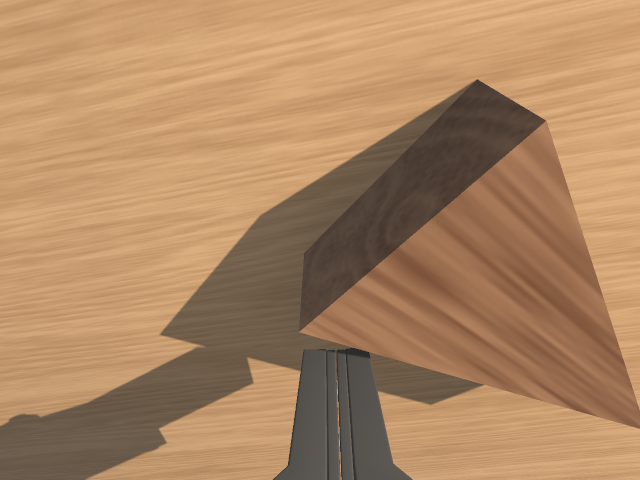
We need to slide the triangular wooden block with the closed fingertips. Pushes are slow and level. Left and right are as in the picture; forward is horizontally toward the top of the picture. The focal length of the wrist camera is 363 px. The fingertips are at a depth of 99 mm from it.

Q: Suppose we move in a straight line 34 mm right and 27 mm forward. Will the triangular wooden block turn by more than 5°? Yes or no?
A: Yes
